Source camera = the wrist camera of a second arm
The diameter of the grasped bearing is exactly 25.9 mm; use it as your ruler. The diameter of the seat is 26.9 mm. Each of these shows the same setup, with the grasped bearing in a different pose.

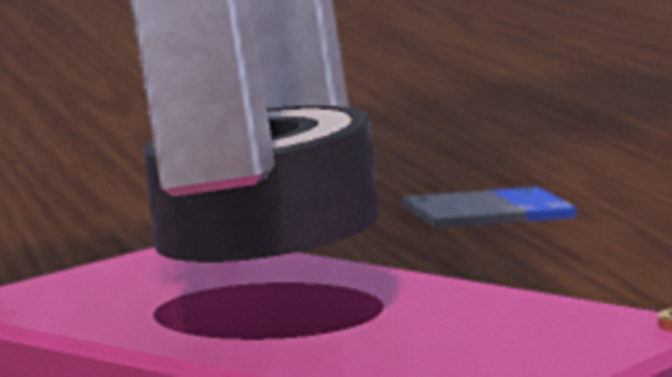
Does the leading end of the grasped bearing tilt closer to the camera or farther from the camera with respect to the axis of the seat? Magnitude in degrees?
farther, 2°

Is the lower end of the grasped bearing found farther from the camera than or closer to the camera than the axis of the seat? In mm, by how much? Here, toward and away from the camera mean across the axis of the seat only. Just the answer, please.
closer, 4 mm
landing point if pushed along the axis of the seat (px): [266, 317]

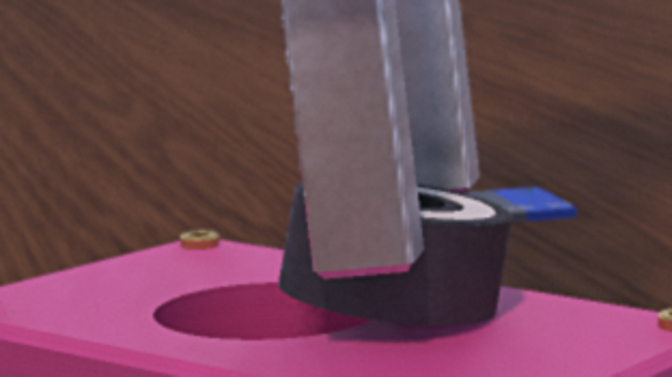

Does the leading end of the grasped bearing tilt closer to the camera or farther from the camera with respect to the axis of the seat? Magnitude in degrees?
closer, 2°

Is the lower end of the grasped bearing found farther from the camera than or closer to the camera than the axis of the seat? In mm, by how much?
closer, 4 mm
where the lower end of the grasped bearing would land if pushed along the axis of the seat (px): [387, 315]
